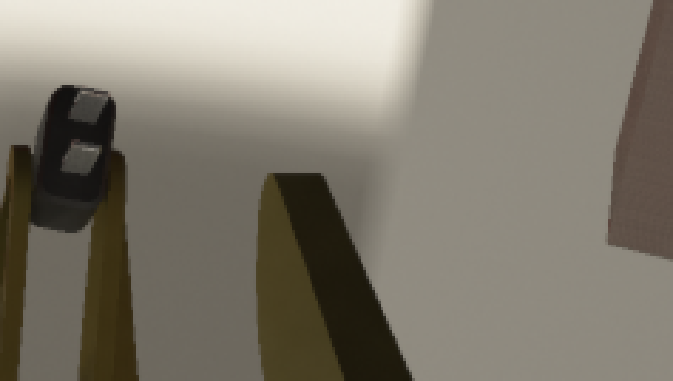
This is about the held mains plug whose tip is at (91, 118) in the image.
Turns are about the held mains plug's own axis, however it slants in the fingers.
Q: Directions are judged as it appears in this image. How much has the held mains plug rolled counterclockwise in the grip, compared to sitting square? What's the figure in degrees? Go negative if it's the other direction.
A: -8

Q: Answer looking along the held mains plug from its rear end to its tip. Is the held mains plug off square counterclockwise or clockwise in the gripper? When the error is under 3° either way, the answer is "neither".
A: Counterclockwise
